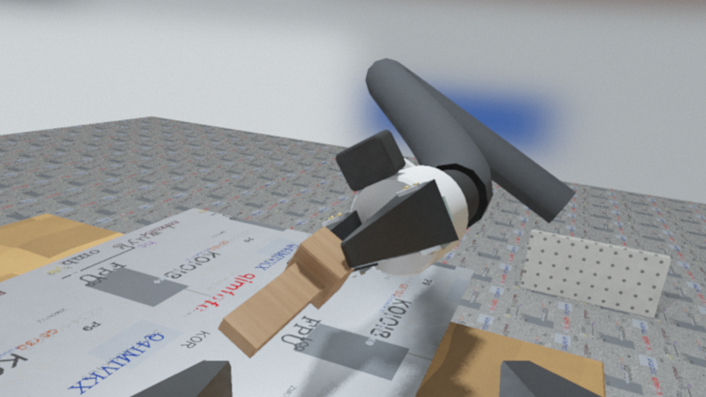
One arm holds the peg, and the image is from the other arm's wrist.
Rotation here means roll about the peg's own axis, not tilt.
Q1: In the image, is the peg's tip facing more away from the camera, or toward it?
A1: Toward
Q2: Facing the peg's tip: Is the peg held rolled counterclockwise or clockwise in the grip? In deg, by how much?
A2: Counterclockwise, 29 deg
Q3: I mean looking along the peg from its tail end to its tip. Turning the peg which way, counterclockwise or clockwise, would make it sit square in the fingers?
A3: Counterclockwise
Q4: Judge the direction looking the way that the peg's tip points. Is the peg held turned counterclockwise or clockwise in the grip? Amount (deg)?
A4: Clockwise, 29 deg
